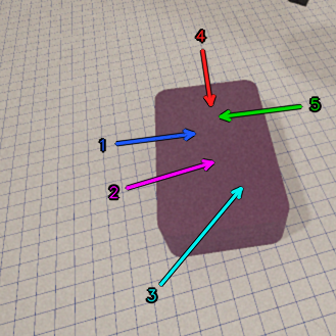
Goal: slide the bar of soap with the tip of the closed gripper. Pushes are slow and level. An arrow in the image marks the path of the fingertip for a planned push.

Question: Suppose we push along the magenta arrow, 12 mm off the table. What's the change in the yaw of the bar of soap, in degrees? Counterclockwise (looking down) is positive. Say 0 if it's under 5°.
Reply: 0
